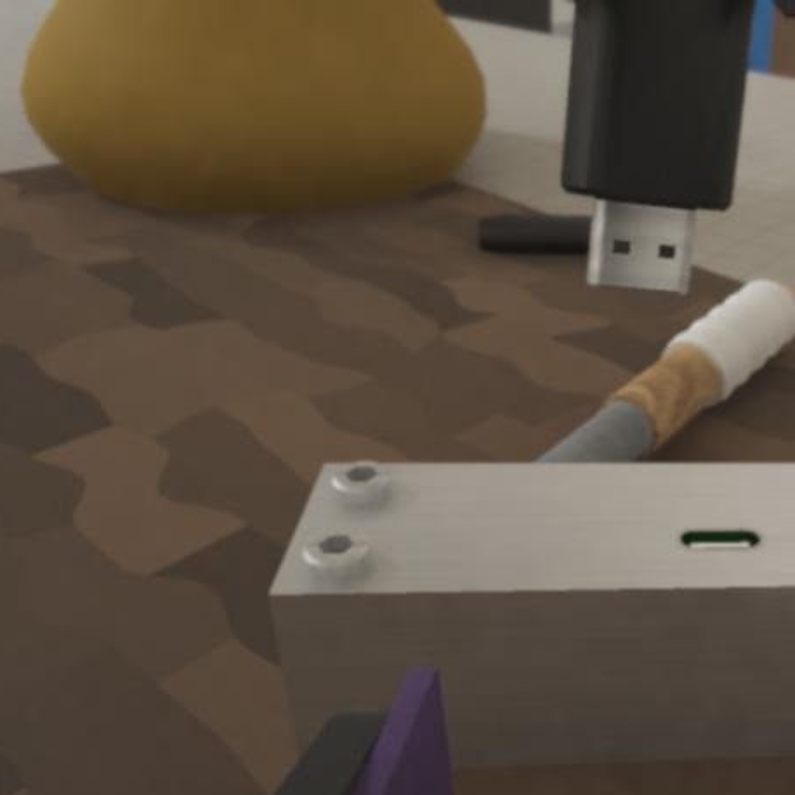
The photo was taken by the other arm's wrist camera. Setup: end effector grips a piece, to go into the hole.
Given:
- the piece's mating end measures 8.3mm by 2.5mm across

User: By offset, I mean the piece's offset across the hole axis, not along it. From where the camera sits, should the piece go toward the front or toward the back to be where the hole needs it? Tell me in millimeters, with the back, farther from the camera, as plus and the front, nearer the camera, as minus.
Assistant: +16.2 mm

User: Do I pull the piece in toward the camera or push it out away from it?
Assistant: Push it out away from the camera, 16.2 mm.

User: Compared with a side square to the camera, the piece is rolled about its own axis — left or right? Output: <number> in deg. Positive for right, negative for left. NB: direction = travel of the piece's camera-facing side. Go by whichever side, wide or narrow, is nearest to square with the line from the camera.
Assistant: 10

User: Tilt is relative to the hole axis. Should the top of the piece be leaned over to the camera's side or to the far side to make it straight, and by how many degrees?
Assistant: To the camera's side, 16 degrees.

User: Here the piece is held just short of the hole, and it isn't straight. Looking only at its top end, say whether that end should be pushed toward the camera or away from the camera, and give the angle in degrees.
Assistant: Toward the camera, 16°

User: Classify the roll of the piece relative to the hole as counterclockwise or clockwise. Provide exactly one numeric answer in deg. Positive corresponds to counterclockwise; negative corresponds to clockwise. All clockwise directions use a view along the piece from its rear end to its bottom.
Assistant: 6

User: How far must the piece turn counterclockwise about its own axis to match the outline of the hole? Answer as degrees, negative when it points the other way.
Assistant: -6
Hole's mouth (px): [720, 539]
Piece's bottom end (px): [637, 288]
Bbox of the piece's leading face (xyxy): [586, 283, 687, 294]
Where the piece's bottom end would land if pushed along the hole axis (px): [627, 630]
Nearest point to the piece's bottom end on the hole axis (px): [745, 231]
